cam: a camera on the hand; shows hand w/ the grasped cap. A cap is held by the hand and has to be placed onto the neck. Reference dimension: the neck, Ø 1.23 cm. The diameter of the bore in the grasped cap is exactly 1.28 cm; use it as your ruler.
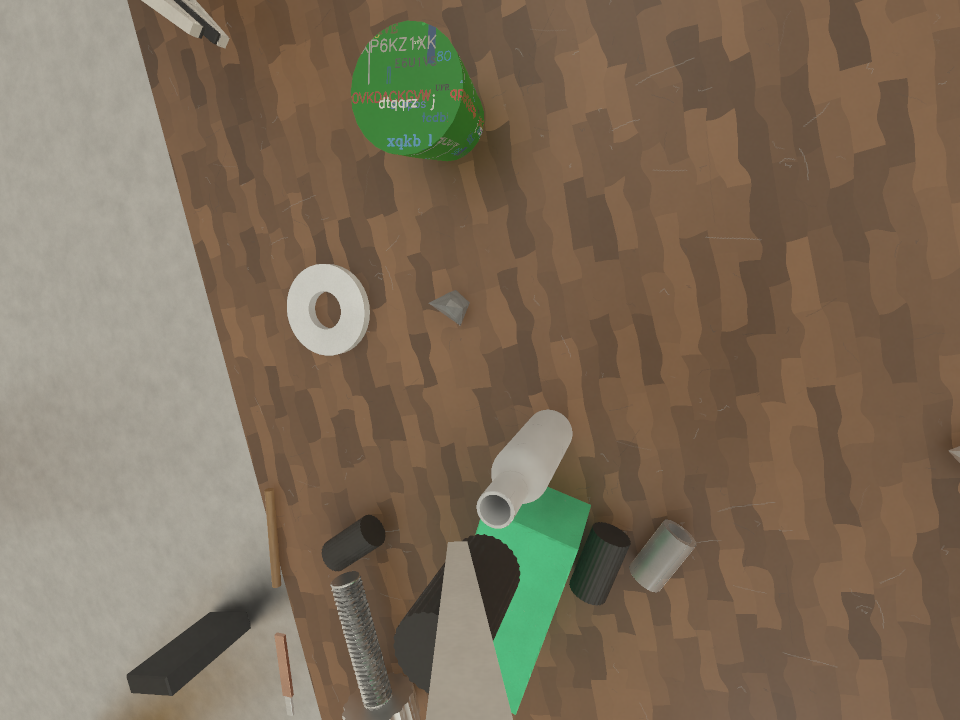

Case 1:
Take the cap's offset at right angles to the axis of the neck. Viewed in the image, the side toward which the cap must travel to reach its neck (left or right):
Left
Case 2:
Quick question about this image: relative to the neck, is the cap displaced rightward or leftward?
It's displaced rightward.
